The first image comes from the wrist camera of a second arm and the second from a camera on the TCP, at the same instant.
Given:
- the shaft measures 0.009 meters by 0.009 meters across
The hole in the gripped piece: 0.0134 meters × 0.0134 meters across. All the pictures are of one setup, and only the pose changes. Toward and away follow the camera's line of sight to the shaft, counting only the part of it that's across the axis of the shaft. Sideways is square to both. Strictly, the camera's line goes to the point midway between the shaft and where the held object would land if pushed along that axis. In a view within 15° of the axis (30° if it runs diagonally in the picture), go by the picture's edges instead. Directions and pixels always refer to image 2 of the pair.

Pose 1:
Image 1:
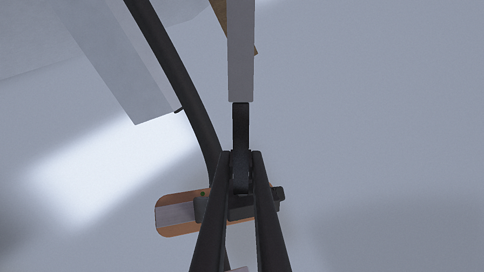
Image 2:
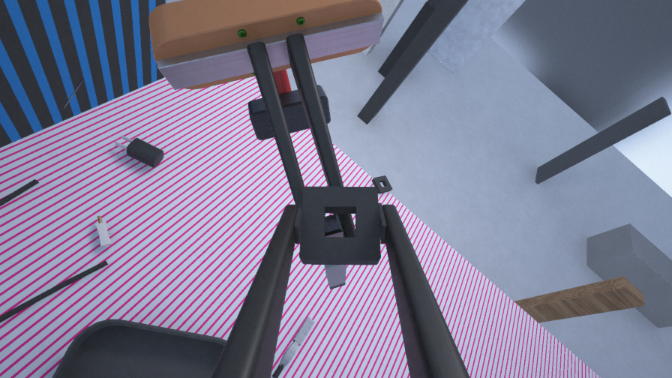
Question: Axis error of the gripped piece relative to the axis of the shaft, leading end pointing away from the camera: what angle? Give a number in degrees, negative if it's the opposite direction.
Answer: 0
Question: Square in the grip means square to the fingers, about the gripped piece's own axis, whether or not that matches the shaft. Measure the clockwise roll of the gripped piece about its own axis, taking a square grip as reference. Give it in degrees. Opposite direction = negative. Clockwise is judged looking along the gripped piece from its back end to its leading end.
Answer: 0
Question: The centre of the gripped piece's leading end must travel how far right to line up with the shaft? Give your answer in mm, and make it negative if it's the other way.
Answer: -4.2
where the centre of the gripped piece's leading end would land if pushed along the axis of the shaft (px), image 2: [340, 228]

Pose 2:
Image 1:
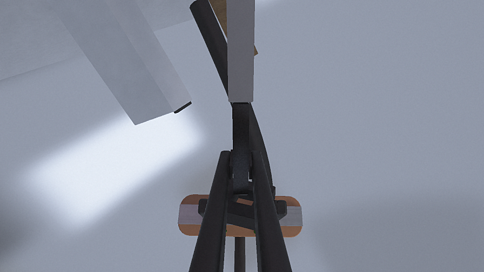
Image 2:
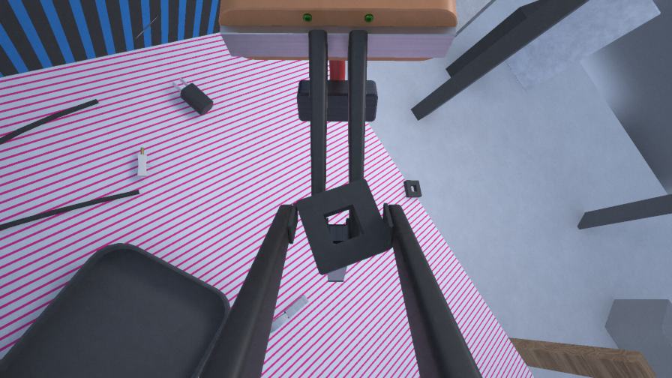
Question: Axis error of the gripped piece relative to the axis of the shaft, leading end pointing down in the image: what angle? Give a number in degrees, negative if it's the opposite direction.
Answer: -5
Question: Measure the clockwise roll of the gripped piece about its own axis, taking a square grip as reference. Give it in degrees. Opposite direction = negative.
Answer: -20
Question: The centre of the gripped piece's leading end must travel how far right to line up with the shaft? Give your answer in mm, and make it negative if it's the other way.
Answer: -2.2
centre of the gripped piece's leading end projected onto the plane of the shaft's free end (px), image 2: [342, 228]

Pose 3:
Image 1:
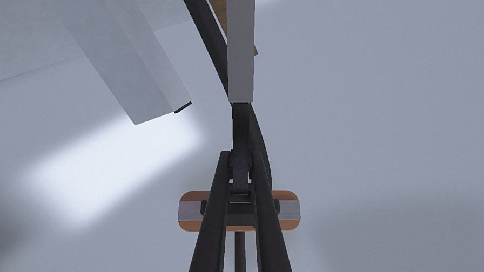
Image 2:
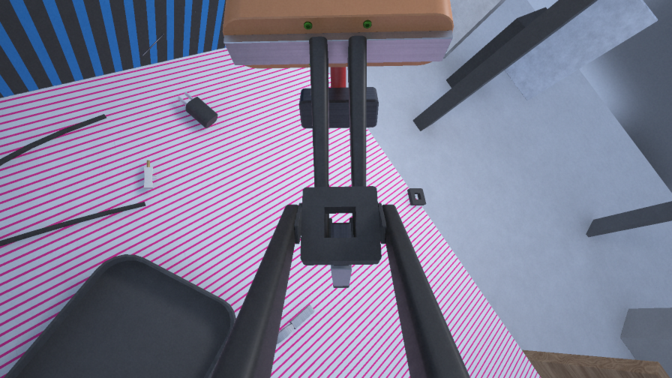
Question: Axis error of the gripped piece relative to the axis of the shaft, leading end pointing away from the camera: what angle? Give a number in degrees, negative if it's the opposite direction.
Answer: 0
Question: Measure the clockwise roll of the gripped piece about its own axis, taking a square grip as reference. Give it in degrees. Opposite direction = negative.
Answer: -1
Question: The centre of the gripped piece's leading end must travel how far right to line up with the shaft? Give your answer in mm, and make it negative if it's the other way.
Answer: 0.4
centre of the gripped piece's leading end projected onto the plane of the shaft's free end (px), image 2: [340, 229]

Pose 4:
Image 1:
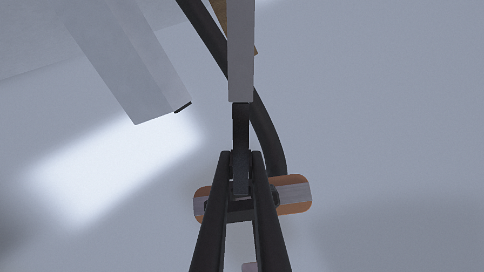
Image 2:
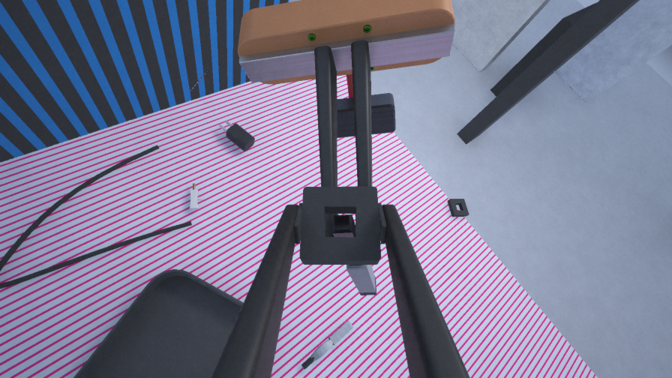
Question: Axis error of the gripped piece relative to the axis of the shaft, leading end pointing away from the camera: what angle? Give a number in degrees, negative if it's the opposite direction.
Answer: 6
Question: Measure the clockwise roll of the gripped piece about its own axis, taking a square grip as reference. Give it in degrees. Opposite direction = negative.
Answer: 0
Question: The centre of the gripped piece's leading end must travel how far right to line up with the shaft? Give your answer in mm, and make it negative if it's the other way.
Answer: 1.6
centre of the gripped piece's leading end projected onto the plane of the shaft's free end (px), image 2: [341, 230]

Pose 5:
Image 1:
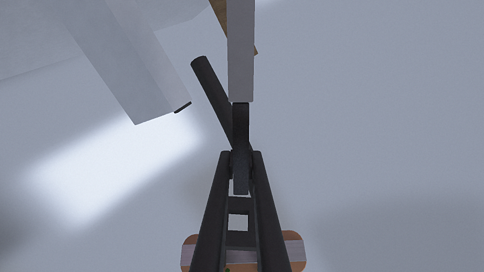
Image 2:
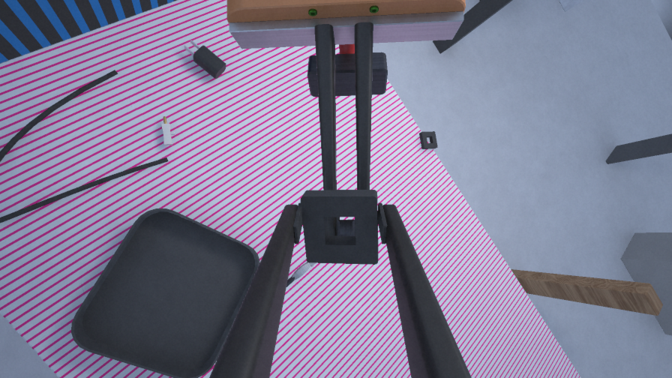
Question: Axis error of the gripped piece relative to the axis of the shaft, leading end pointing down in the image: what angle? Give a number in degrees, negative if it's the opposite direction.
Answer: -31
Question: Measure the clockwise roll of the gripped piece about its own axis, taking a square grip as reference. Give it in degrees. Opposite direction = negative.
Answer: -3
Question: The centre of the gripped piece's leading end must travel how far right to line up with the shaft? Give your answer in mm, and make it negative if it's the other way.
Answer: 1.3
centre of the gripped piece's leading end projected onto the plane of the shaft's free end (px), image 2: [343, 226]

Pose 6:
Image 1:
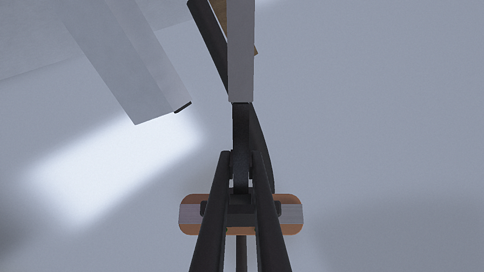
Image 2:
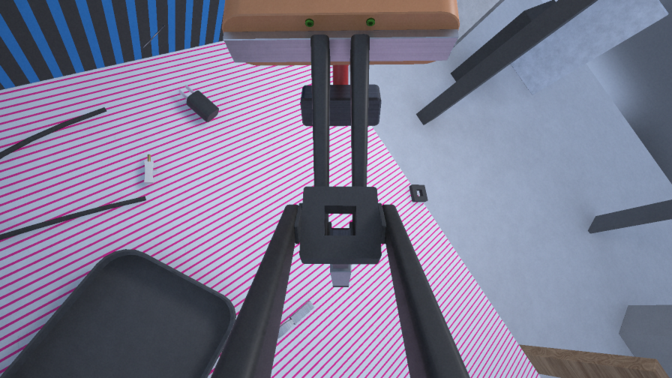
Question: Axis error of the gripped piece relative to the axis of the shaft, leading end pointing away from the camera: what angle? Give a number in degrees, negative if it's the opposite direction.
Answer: -6
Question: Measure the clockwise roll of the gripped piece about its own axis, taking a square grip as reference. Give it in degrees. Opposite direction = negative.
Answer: 0
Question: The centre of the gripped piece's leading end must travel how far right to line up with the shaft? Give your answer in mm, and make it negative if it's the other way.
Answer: 0.1
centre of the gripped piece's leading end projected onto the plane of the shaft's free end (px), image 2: [340, 229]
